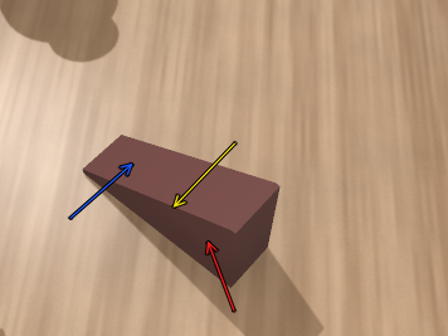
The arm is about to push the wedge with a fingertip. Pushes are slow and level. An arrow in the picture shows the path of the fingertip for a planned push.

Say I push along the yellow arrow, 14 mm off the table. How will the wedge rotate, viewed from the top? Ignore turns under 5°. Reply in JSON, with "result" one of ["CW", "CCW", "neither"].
{"result": "CCW"}
